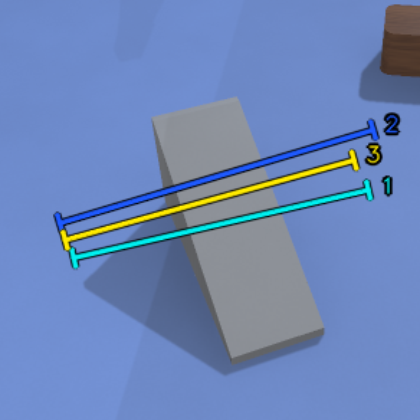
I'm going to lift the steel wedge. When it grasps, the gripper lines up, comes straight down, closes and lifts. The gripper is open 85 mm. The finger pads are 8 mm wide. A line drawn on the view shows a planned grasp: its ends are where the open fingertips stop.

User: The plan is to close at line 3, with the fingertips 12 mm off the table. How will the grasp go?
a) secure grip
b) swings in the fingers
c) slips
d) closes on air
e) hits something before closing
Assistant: a
